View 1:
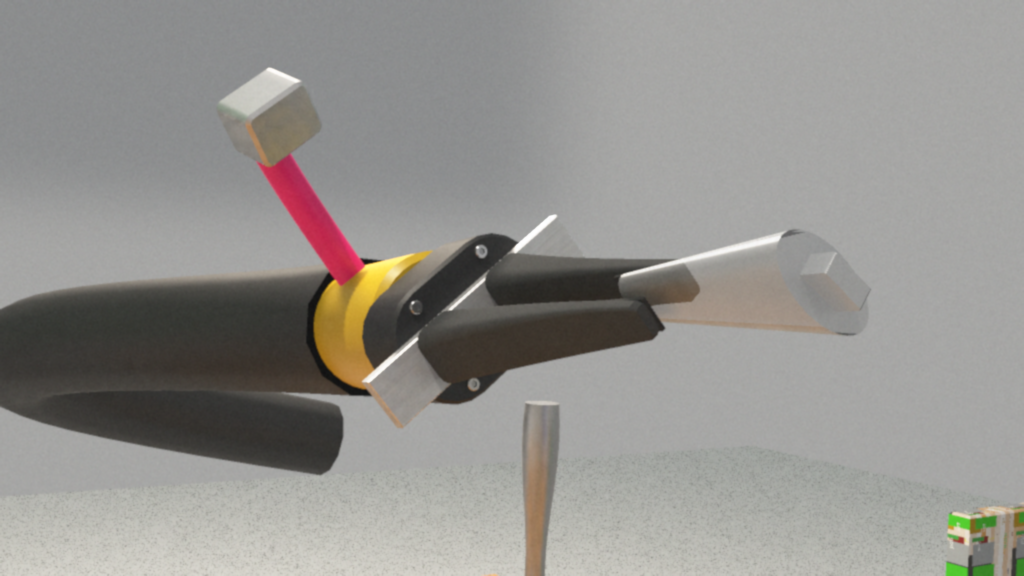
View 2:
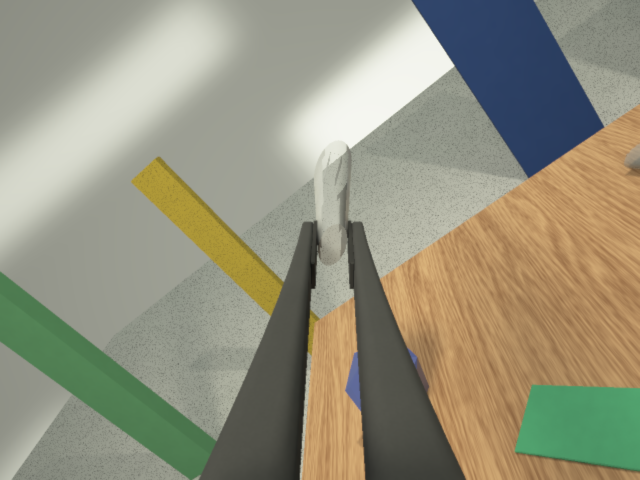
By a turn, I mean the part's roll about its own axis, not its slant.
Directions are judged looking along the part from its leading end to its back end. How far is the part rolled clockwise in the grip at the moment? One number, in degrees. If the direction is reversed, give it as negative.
-14.7
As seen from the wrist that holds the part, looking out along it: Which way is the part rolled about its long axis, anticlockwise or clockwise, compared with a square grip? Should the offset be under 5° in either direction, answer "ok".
Clockwise
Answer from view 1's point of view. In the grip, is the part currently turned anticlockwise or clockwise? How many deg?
14.7° anticlockwise
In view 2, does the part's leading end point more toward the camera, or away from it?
Away
